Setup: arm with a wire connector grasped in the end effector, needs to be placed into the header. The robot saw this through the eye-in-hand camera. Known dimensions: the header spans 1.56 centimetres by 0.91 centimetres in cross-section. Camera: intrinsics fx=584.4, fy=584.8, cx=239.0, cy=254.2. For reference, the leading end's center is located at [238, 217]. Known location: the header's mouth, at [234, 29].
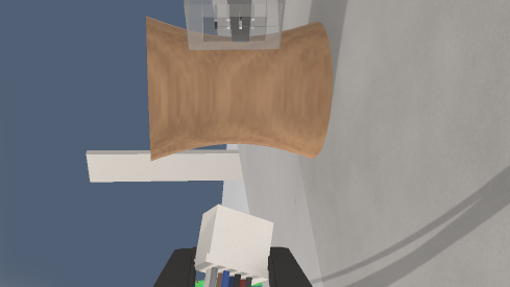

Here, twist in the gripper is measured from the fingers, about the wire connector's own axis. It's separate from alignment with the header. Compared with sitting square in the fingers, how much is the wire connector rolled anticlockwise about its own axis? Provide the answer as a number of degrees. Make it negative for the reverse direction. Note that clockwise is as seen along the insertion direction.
-27.0

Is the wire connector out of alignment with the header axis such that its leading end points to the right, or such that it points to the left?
Right

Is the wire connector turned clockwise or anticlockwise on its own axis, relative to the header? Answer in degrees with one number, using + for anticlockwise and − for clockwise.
-26.9

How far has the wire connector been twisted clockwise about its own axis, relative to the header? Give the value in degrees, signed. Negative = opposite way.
26.9

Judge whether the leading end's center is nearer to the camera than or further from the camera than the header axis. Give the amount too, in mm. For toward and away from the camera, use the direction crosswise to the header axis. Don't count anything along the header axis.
Further, 11.7 mm

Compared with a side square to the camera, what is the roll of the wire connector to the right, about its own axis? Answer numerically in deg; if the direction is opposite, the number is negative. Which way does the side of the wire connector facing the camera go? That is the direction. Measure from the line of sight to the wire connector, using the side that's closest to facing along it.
24.2
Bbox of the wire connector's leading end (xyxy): [203, 203, 273, 229]
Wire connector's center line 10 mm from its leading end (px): [232, 256]
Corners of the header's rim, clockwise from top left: [201, 17], [267, 16], [265, 40], [203, 41]
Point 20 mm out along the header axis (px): [236, 102]
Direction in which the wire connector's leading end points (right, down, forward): [0.15, -0.95, 0.29]
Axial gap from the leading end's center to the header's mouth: 44.2 mm
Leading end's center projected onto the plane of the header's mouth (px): [235, 58]
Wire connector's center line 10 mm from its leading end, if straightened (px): [239, 257]
